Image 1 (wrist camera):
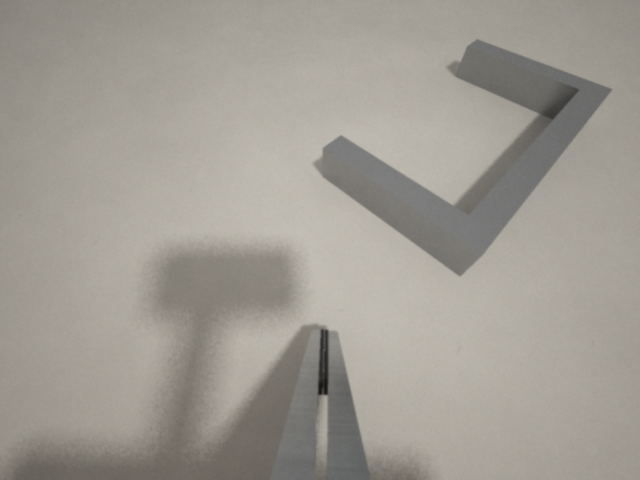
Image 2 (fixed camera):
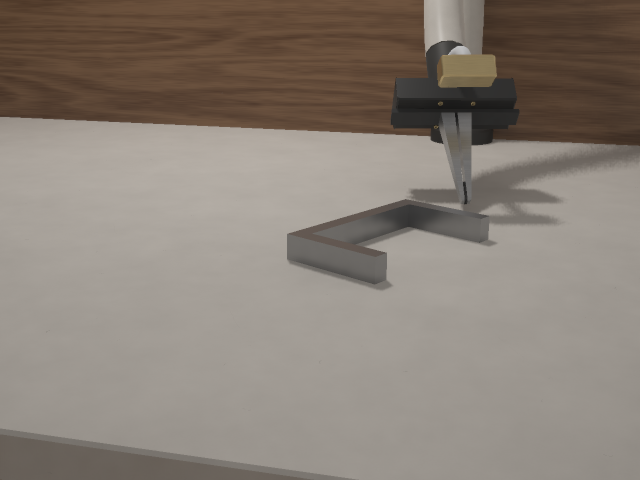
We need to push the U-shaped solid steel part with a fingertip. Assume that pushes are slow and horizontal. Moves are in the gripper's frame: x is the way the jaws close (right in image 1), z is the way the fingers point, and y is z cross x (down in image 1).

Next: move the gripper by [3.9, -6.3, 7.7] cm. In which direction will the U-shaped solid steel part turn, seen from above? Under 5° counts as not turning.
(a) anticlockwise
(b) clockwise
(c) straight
b

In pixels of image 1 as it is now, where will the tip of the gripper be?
[397, 156]
